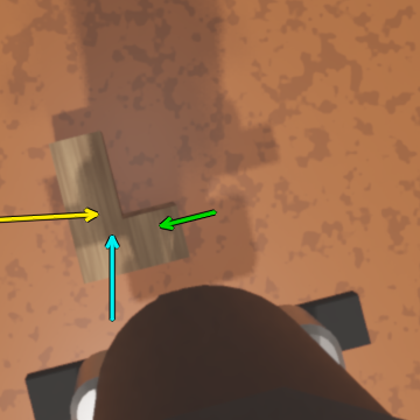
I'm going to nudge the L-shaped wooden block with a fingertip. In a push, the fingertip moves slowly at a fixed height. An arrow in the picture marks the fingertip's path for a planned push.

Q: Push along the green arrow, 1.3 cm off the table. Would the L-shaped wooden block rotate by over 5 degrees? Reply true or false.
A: true
